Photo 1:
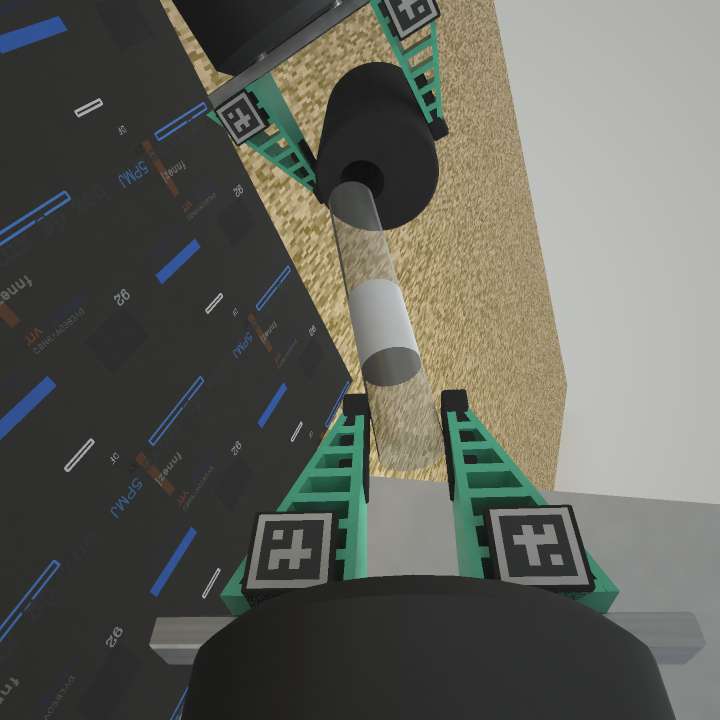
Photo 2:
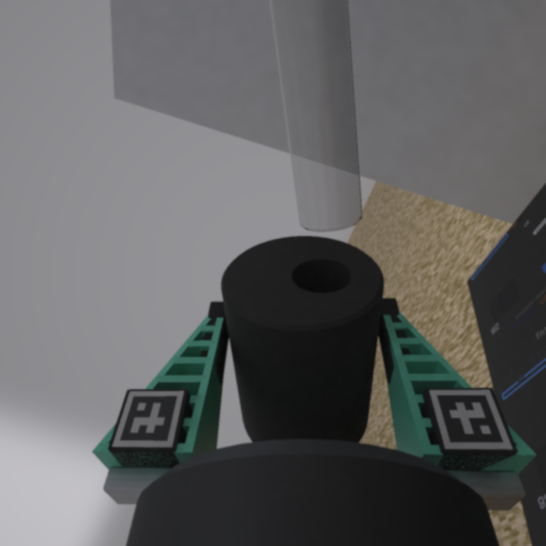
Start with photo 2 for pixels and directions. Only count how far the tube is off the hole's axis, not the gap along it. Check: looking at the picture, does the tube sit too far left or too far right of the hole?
Too far right
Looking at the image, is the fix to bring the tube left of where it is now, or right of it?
The fix is to bring it left.
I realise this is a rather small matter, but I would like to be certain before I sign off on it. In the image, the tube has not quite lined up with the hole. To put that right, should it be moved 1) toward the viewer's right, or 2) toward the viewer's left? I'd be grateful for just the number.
2
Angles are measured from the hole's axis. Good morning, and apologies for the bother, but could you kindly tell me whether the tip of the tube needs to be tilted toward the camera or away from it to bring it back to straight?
Away
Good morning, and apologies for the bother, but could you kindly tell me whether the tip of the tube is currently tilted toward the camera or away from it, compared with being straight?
Toward
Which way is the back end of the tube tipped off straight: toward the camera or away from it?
The back end is tipped away from the camera.
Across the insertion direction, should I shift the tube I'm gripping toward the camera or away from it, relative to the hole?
I should shift it away from the camera.
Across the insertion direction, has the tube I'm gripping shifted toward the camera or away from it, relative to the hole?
It has shifted toward the camera.
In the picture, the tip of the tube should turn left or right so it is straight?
left
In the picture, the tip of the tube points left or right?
right
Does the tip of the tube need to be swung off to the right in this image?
No.
